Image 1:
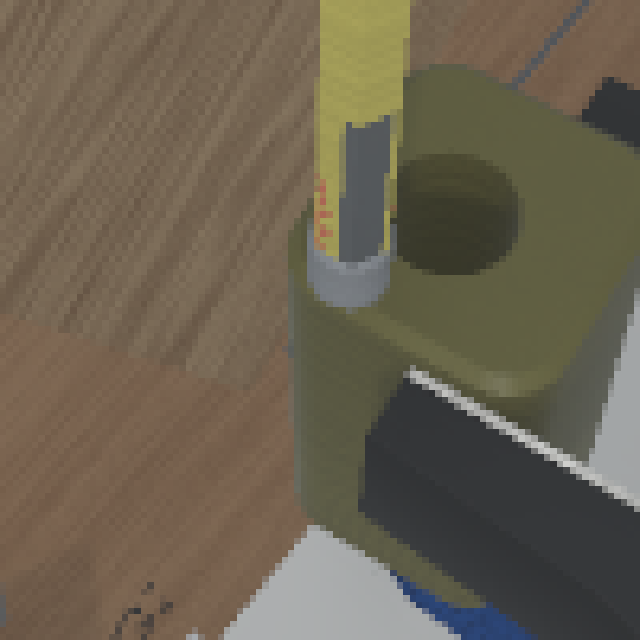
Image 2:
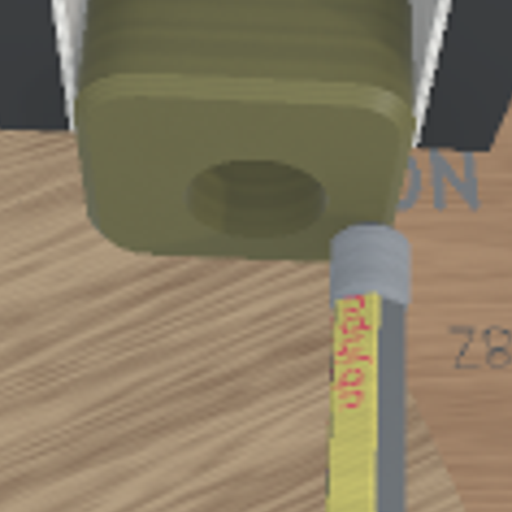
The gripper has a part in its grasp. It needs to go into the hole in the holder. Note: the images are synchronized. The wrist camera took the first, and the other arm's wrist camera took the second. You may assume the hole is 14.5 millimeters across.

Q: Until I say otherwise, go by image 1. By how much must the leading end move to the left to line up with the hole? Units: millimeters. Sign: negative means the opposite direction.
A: -9.6
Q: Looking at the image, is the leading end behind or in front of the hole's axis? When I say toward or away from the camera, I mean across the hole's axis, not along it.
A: in front
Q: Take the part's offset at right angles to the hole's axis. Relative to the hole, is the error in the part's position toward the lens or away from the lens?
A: Toward the lens
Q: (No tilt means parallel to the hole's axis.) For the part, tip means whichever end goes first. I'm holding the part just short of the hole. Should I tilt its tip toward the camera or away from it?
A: Away from the camera.
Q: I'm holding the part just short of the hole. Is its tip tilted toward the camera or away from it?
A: Toward the camera.
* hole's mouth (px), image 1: [450, 213]
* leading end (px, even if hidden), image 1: [349, 277]
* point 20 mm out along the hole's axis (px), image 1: [462, 100]
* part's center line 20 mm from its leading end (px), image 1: [355, 163]
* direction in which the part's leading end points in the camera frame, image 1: [-0.05, 0.57, 0.82]
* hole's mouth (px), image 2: [255, 200]
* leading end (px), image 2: [370, 237]
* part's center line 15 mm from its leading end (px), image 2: [367, 366]
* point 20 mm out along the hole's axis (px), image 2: [248, 379]
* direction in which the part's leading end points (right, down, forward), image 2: [0.06, -0.86, 0.51]
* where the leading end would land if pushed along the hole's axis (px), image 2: [370, 229]
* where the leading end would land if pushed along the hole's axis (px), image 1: [348, 282]
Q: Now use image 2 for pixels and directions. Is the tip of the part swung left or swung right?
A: It's swung right.
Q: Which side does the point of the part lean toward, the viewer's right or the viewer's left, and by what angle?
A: The viewer's right, 2°
